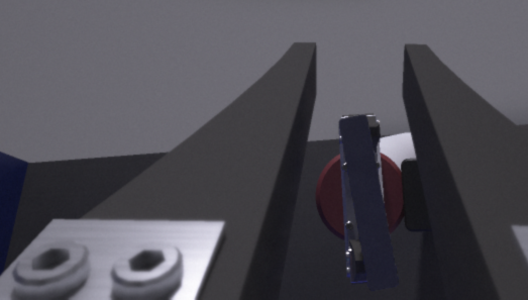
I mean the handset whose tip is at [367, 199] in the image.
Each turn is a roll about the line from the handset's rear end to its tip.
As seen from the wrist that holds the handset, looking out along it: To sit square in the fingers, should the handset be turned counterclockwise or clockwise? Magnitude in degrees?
7 deg counterclockwise
